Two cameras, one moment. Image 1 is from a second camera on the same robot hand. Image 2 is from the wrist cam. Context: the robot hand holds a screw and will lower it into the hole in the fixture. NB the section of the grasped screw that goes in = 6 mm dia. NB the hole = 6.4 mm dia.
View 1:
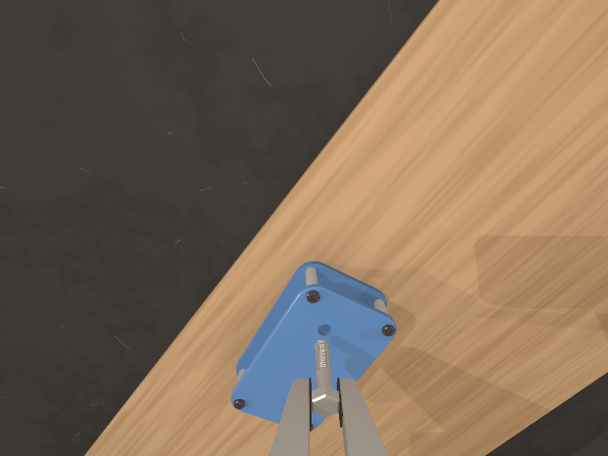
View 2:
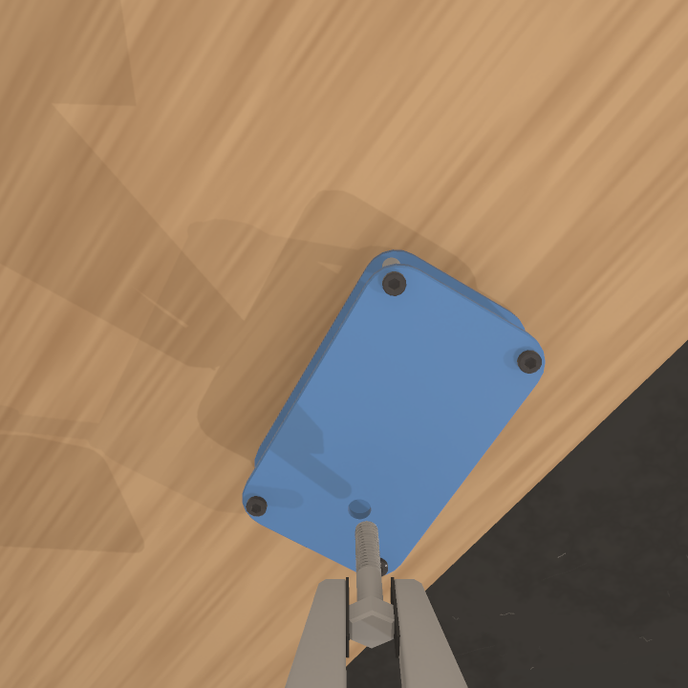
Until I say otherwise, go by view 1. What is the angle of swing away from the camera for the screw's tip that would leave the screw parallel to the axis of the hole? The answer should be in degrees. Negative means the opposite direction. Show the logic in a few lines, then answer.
Tip at x=322, y=345
30 mm back along its center line: x=325, y=404
If it were straight, that would be at x=328, y=407
The difference has a component of 3.9 px nearer to the camera
At about 2.01 px/mm, that's 3.9 / 2.01 = 1.9 mm
Its back end leans asin(1.9 / 30) = 4° that way, so its tip points further from the camera
So: -4
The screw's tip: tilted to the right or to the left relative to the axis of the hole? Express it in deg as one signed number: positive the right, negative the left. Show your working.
Tip at x=322, y=345
30 mm back along its center line: x=325, y=404
If it were straight, that would be at x=328, y=407
The difference has a component of 3.2 px to the left
At about 2.94 px/mm, that's 3.2 / 2.94 = 1.1 mm
Its back end leans asin(1.1 / 30) = 2° that way, so its tip points to the right
So: 2
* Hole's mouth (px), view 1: x=325, y=330
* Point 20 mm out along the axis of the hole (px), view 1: x=329, y=365
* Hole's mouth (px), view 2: x=359, y=509
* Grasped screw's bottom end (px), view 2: x=366, y=529
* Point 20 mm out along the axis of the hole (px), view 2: x=357, y=558
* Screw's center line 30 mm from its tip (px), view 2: x=371, y=626
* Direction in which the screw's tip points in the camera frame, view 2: [0.00, -0.38, 0.92]
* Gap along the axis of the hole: 8.9 mm
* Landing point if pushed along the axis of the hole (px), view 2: x=366, y=509
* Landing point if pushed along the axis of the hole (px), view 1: x=320, y=330
